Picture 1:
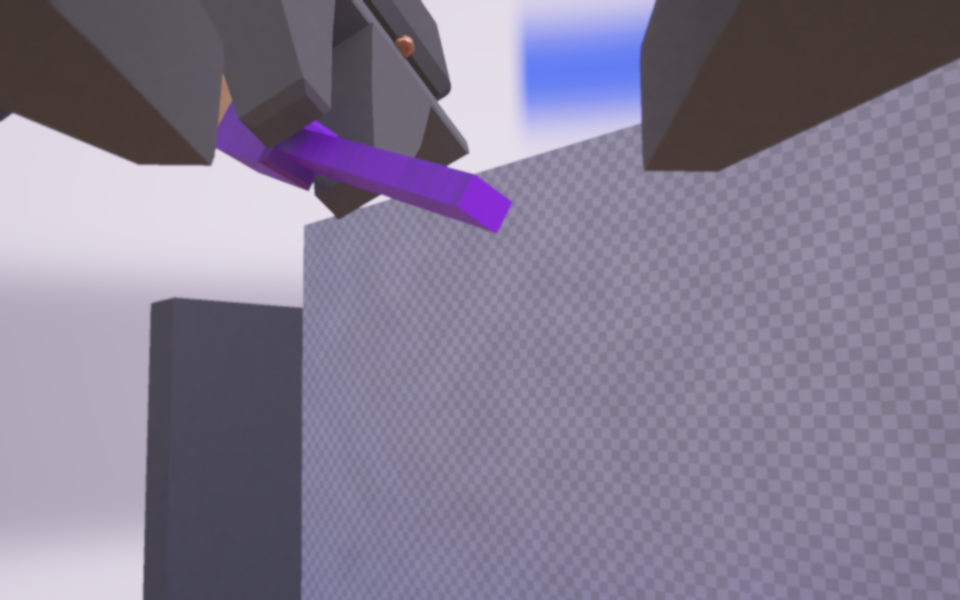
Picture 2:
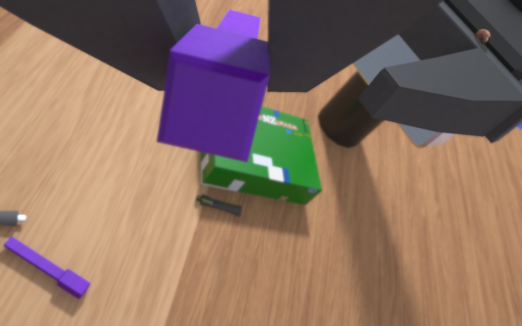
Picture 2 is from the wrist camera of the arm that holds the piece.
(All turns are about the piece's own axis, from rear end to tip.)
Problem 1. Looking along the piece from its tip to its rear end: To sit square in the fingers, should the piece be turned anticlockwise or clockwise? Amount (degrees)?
13° clockwise
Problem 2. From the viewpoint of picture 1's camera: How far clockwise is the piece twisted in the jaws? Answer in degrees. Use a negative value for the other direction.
-13
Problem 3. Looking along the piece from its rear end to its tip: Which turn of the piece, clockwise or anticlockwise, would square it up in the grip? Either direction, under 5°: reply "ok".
anticlockwise
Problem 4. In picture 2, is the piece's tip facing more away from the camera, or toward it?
away
